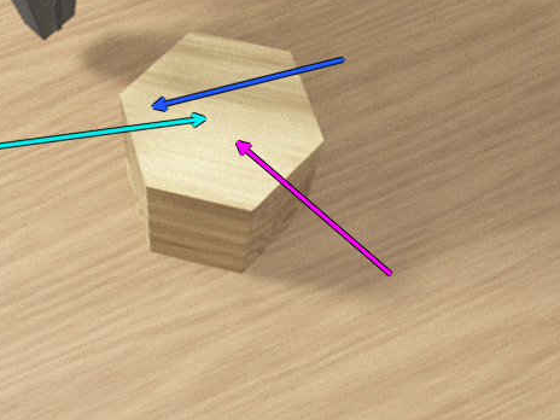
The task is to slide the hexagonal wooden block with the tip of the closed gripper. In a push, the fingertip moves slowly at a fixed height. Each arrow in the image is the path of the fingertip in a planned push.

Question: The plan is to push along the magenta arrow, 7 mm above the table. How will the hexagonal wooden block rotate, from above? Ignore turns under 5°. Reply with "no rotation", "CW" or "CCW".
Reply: CCW
